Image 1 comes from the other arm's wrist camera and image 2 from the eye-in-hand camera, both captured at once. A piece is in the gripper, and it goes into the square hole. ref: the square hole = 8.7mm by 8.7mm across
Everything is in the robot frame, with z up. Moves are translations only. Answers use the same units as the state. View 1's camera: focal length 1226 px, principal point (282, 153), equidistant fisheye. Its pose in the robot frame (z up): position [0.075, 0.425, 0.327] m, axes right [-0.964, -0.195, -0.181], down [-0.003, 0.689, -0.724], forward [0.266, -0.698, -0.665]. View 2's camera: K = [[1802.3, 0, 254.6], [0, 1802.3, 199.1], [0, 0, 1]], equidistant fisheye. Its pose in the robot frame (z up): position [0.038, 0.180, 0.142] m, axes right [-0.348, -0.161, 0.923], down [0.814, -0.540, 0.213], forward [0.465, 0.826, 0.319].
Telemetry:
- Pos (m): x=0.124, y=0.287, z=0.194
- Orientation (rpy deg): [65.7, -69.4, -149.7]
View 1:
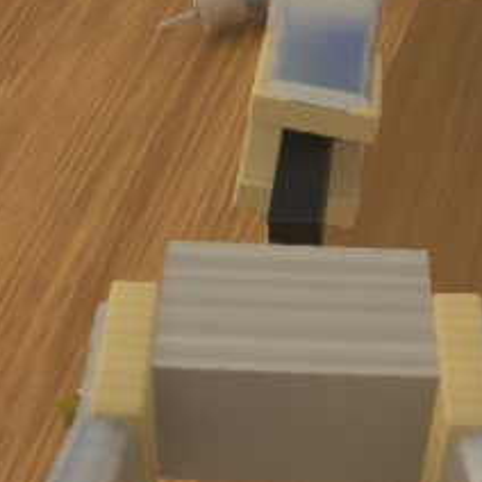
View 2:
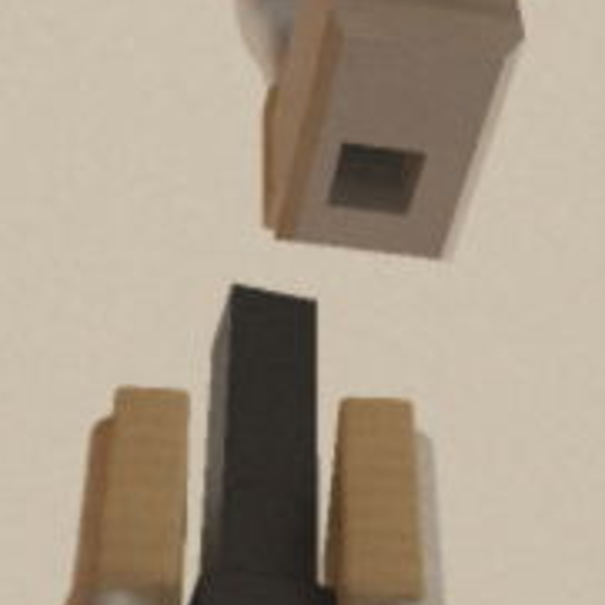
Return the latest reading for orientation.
[65.7, -69.4, -149.7]

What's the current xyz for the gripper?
x=0.124, y=0.287, z=0.194

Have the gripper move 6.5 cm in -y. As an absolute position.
x=0.124, y=0.222, z=0.194

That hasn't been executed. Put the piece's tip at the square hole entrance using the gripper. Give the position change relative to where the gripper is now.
x=-0.004, y=0.024, z=0.015
